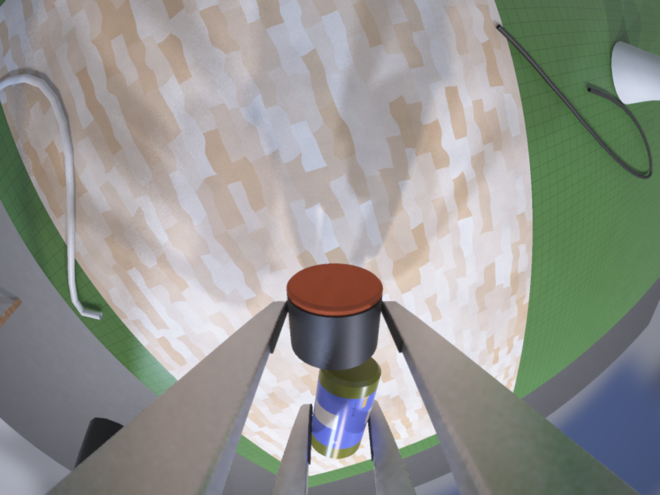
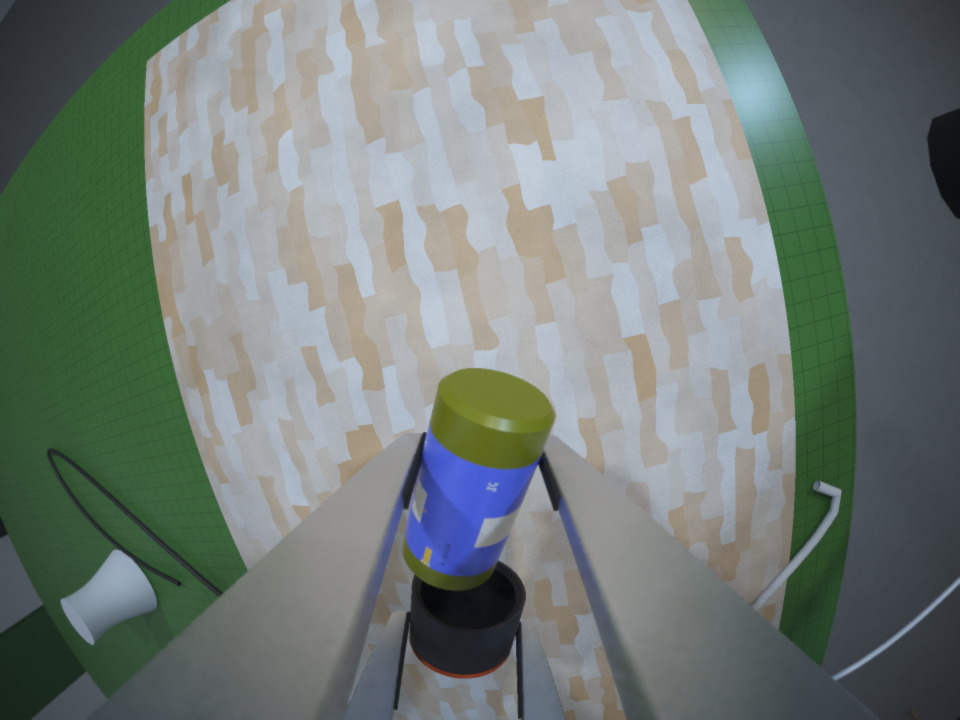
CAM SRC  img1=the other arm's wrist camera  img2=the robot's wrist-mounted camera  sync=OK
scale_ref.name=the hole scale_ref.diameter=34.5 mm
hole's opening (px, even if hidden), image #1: [334, 340]
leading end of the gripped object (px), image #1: [351, 364]
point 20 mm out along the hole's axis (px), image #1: [333, 369]
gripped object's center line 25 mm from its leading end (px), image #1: [344, 399]
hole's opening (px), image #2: [469, 588]
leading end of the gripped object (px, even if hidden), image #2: [448, 557]
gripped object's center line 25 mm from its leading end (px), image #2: [464, 504]
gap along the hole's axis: 15.4 mm
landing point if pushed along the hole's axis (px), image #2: [444, 587]
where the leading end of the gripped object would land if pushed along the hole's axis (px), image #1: [352, 341]
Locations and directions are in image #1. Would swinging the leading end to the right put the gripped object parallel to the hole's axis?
no
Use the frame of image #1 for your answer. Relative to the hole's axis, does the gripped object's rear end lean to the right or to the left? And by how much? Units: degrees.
7° left
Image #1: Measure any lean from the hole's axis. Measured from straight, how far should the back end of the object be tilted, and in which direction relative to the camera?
7°, away from the camera
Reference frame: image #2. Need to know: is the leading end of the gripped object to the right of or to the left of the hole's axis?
left
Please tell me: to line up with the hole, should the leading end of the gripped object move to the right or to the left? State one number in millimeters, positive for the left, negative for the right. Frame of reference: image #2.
-8.7
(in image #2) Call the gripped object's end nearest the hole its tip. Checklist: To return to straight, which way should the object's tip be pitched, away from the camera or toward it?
The tip should be pitched 6° toward the camera.
